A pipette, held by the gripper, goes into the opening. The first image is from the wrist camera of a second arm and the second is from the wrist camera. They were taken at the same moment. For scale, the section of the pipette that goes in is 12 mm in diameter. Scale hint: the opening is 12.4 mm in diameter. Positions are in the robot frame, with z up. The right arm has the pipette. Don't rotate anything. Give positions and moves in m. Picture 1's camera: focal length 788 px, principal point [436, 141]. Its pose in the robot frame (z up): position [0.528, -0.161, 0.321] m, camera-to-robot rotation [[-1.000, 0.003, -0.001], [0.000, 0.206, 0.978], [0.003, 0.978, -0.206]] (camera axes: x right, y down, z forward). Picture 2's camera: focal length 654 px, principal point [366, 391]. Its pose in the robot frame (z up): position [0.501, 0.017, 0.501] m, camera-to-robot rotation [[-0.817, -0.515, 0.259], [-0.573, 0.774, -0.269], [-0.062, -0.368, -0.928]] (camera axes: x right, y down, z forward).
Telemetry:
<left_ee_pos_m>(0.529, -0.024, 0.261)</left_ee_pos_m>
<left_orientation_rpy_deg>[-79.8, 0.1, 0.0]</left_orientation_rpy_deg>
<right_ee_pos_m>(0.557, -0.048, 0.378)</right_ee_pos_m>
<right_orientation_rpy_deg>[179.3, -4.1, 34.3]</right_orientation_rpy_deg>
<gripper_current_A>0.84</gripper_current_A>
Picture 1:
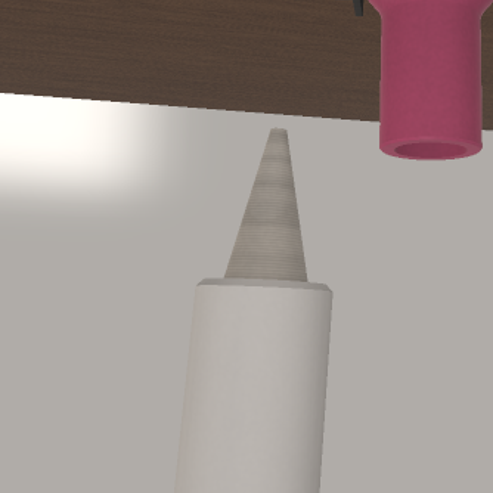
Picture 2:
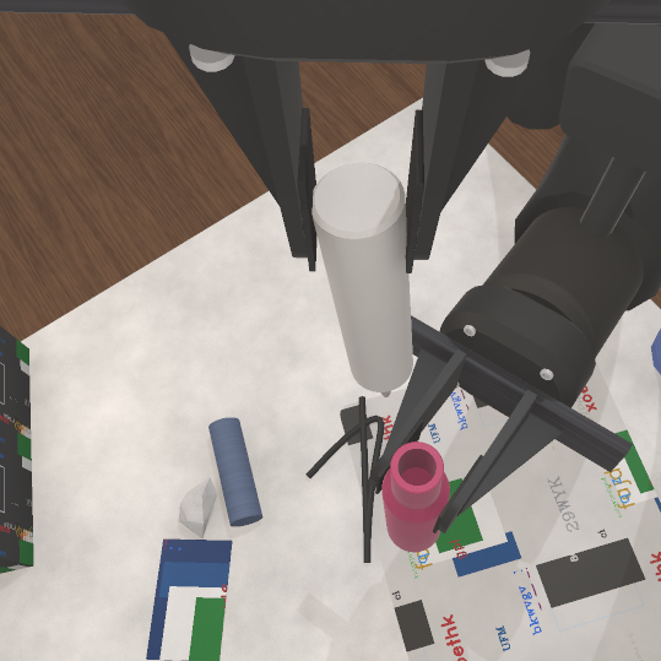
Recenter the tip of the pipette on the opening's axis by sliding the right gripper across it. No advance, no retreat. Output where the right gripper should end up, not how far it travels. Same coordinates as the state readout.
(0.534, -0.033, 0.378)
